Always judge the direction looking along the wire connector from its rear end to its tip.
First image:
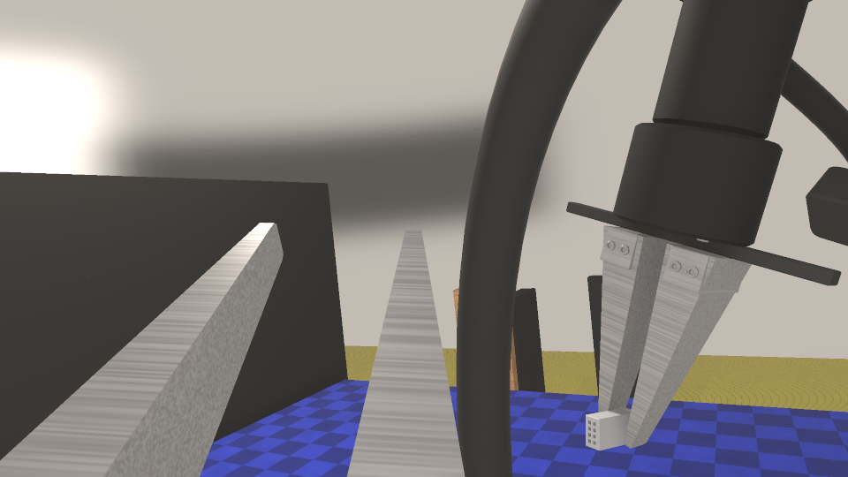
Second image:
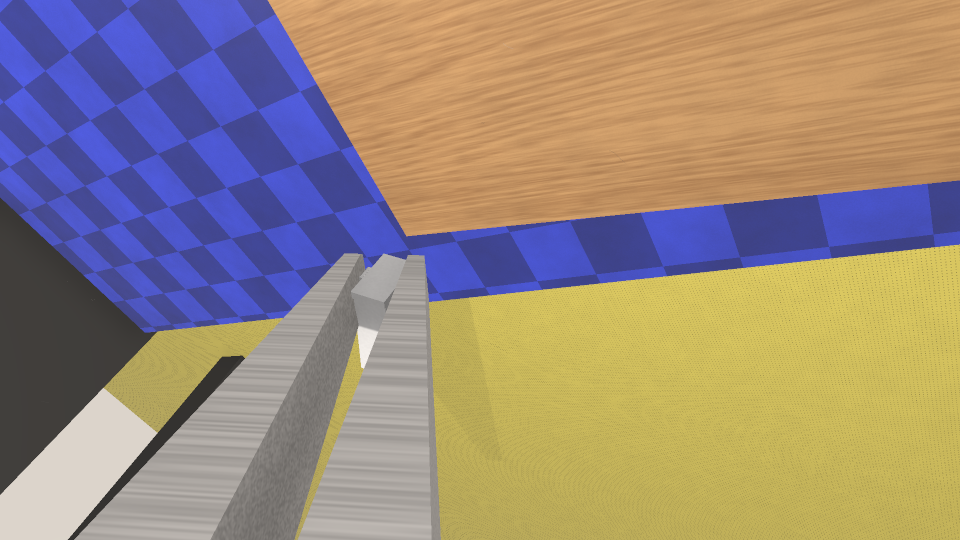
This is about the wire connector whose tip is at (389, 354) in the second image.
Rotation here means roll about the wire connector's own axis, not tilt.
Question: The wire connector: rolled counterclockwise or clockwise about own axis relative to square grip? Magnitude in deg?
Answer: 17 deg clockwise
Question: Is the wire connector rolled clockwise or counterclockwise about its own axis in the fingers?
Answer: clockwise
